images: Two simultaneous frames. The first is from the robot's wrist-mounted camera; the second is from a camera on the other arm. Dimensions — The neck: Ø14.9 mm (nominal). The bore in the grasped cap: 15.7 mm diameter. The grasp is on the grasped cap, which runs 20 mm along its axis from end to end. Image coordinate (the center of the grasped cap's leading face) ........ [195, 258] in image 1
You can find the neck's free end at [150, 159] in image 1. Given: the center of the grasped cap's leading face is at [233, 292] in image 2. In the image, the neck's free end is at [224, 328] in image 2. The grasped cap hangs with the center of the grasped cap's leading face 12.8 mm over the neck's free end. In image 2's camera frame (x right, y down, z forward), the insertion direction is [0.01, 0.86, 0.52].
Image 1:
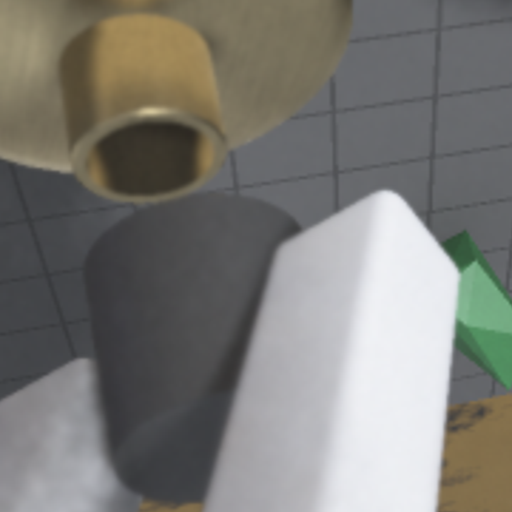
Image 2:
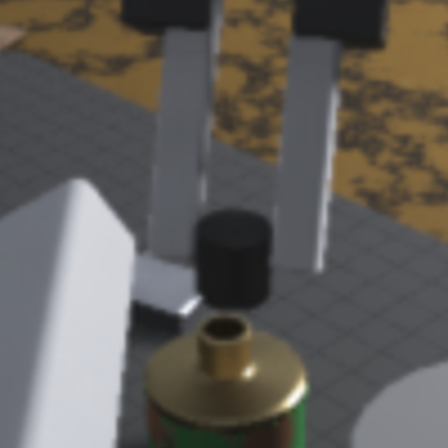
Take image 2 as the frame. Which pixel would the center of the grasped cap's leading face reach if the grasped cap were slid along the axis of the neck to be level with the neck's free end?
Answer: [233, 330]

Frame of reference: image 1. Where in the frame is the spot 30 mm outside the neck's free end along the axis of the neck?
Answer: [195, 430]

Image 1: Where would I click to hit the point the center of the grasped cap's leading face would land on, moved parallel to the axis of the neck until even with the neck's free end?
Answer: [176, 149]

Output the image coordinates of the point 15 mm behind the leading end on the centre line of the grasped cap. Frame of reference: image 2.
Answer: [233, 244]

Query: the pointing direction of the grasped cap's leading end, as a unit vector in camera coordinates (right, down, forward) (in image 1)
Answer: [-0.28, -0.82, 0.49]

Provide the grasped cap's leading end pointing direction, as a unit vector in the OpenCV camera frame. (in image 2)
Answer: [-0.01, 0.85, 0.52]

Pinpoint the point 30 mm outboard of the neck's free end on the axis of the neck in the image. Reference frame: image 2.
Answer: [222, 235]

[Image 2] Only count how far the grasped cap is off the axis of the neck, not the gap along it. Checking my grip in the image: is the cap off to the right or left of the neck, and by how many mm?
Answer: Right, 2.6 mm
